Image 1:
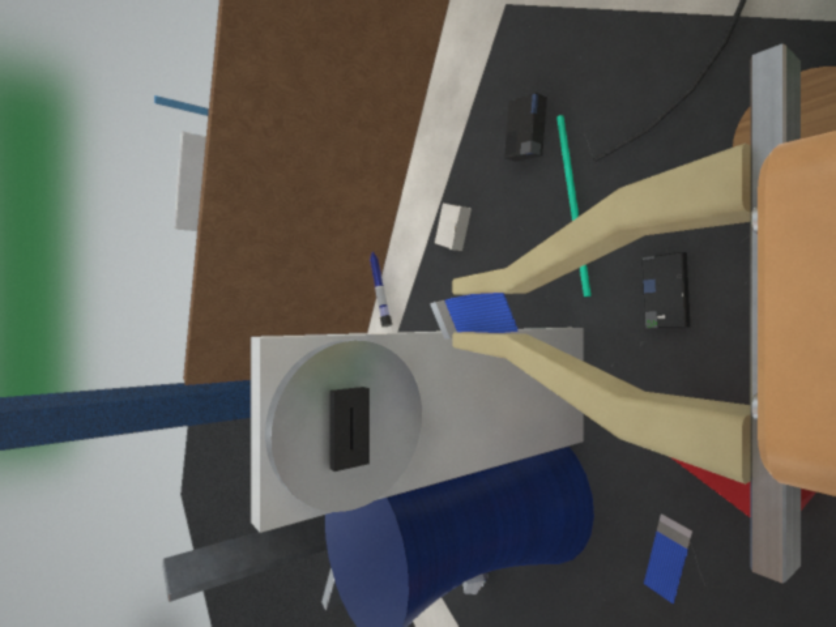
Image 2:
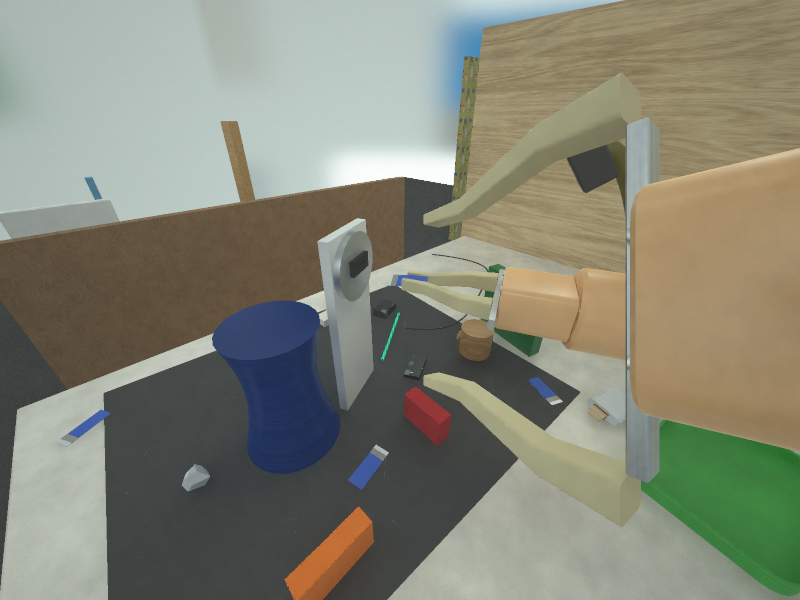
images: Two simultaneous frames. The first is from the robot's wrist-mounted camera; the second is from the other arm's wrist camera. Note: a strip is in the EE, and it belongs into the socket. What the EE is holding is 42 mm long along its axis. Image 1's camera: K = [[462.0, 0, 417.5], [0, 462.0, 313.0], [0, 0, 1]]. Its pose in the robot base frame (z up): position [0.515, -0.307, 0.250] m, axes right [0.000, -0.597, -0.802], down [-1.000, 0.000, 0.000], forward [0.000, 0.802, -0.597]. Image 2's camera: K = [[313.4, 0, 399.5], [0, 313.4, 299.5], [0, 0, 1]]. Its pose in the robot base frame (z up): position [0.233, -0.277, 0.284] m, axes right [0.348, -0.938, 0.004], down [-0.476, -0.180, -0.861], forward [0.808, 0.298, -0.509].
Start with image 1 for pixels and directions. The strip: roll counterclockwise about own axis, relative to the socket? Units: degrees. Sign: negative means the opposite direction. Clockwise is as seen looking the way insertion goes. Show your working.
Across its tip, its midline runs from (431, 303) to (445, 338)
Matched to the socket, that would run from (437, 302) to (439, 340)
So it's rolled about 22° counterclockwise
=> 22

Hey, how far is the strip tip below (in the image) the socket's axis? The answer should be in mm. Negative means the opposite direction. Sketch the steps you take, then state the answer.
Tip at (438, 321), socket at (352, 428)
Gap along the axis ≈ 10.0 mm
Pushed straight in, it lands at (423, 320)
Its miss has a component of 118.8 px up in the image
Scale that way ≈ 2.51 px/mm
Offset = 118.8 / 2.51 = 47.3 mm
=> -47.3

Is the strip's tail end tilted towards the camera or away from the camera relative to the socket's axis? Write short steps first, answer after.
Tip at (438, 321)
30 mm back along its center line: (485, 313)
If it were straight, that would be at (491, 322)
The difference has a component of 7.1 px towards the camera
At about 2.06 px/mm, that's 7.1 / 2.06 = 3.4 mm
Its tail end leans asin(3.4 / 30) = 7° that way, so its tip points away from the camera
=> towards

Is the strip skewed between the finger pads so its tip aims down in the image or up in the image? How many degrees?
6° down

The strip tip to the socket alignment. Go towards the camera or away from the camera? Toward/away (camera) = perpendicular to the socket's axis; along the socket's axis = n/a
towards

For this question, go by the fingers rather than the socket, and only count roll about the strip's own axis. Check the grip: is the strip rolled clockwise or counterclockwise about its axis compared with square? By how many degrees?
23° counterclockwise
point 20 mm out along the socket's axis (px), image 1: (380, 440)
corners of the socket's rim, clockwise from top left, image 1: (350, 408), (353, 407), (353, 449), (350, 450)
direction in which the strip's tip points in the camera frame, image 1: [-0.52, 0.11, 0.85]
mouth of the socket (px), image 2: (361, 264)
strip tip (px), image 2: (388, 280)
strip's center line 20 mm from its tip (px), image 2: (406, 280)
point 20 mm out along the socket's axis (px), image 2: (381, 267)
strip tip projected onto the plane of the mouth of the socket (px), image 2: (379, 278)

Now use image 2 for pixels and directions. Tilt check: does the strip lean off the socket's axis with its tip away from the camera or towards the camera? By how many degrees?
3° towards

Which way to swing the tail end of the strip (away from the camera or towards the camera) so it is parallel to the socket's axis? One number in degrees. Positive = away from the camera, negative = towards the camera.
-3
